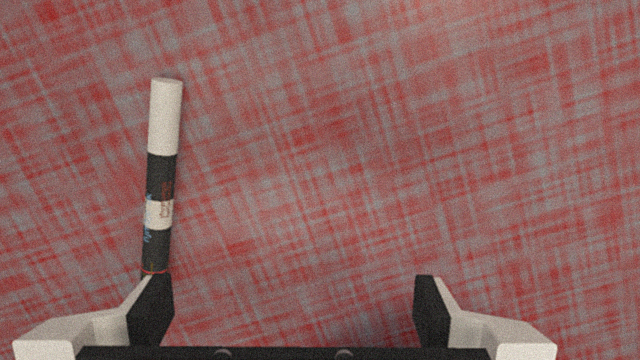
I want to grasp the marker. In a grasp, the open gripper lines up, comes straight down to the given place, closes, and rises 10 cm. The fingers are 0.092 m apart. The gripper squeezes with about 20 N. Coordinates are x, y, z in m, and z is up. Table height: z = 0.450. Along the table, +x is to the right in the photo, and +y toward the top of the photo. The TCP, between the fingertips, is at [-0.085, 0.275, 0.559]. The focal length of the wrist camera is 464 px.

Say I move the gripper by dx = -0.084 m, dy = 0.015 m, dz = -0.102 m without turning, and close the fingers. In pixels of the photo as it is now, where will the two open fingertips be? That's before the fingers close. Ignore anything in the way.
[79, 174] and [238, 175]

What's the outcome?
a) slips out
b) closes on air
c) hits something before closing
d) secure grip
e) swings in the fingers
d

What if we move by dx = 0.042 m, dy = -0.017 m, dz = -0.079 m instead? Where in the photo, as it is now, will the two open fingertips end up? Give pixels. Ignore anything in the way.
[295, 243] and [460, 244]

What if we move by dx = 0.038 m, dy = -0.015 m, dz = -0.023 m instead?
[278, 294] and [486, 295]

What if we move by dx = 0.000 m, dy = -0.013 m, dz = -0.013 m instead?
[186, 303] and [405, 304]
